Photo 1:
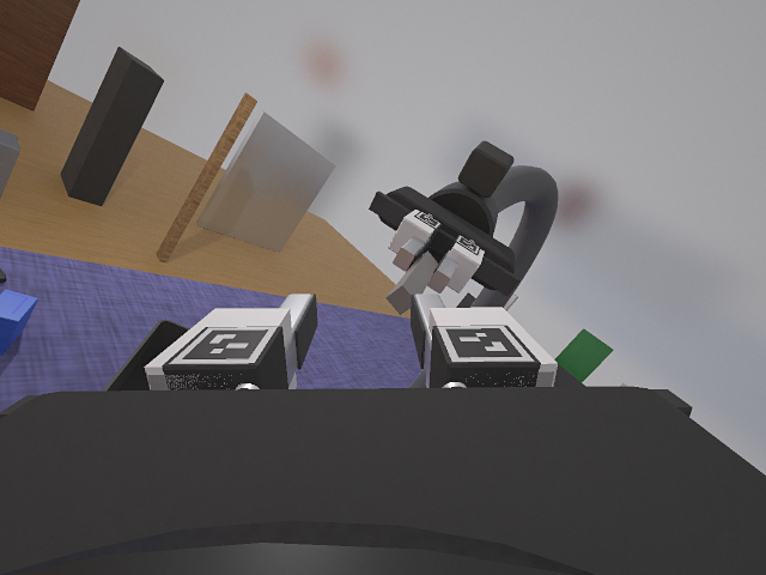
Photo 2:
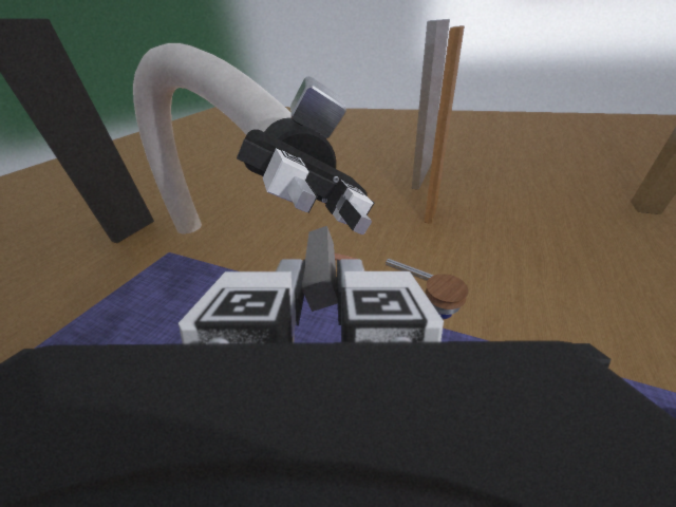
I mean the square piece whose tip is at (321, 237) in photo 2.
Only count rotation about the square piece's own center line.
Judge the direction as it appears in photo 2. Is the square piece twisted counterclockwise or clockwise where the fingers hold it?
Counterclockwise
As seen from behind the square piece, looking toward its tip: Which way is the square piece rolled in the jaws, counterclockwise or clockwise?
Counterclockwise
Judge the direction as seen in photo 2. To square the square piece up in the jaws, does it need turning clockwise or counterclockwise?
Clockwise
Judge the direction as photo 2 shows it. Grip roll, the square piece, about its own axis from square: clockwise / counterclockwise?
Counterclockwise
